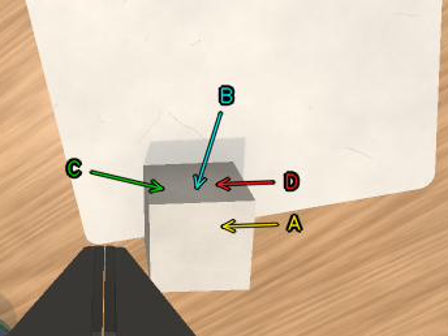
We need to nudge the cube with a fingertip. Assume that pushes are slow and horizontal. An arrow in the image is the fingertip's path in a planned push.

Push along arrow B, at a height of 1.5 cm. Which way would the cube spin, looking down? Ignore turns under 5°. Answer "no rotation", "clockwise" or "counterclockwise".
no rotation
